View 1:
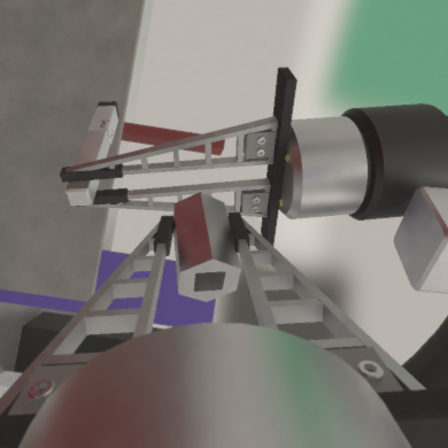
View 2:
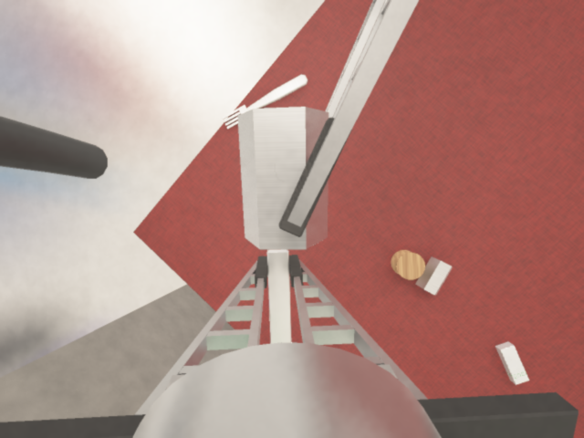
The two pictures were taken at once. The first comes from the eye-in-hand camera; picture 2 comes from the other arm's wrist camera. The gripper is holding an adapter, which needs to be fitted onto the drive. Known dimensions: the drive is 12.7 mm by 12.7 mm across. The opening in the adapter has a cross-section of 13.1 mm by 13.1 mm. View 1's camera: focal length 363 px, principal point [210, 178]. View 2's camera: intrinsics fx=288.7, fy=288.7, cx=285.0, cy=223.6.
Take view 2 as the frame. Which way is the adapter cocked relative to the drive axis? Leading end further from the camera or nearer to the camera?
Further

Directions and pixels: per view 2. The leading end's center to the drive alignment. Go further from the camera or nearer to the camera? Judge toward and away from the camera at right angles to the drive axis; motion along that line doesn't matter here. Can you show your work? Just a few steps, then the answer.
View 2: leading end at [285, 238], drive at [277, 247]
View 1: leading end at [198, 213], drive at [78, 198]
Let g be the gap along the axis, d the offset away from view 2's camera, and s the offset to the right in view 2
s ≈ 3.8 mm
In view 2 it looks 3.4 mm out along the axis: 0.97 g + 0.23 d = 3.4
In view 1 it looks 58.5 mm across the axis (right is positive): -0.9 d - 0.44 s = 58.5
Solving: g = 19.4 mm, d = -66.9 mm
Answer: Further

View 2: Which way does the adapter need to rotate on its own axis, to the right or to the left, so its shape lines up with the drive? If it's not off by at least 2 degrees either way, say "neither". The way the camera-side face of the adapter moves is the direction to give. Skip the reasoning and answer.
Right

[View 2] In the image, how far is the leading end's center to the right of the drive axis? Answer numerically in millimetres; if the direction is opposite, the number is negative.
+3.8
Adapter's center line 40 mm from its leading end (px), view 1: [208, 276]
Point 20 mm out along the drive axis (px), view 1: [69, 224]
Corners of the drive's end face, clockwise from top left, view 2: [269, 246], [286, 245], [286, 249], [268, 250]
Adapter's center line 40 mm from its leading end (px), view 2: [282, 122]
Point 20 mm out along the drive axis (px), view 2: [276, 214]
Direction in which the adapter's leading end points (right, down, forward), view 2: [0.02, 0.97, 0.24]
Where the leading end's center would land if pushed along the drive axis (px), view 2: [287, 288]
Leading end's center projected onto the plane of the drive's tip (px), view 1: [197, 189]
